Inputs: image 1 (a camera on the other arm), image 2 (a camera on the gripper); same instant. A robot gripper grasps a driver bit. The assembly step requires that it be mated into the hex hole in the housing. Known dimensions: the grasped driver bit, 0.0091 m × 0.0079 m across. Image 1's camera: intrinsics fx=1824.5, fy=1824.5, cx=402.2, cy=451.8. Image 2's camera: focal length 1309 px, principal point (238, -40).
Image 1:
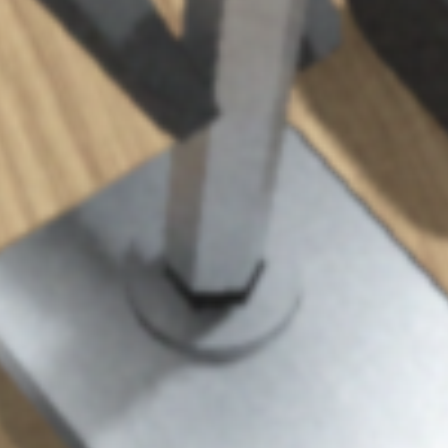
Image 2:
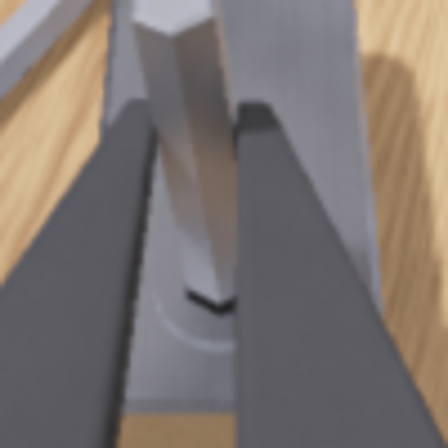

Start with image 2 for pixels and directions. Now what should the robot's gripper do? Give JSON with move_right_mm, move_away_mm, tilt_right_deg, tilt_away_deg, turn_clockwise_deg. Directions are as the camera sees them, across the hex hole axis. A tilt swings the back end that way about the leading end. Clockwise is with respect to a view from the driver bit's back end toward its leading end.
{"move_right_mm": -0.1, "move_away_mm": 0.0, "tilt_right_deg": 6, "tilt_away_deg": 0, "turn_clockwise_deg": -1}
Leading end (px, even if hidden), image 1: (213, 256)
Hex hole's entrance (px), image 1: (214, 269)
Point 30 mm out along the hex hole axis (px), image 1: (209, 65)
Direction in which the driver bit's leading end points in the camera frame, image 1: [-0.16, 0.47, 0.87]
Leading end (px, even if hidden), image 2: (221, 271)
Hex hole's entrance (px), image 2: (220, 282)
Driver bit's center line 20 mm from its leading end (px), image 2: (204, 172)
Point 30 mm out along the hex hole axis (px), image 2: (223, 128)
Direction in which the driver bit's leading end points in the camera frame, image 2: [0.08, 0.71, 0.70]
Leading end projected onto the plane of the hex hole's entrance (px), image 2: (221, 282)
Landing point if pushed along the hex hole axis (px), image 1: (213, 269)
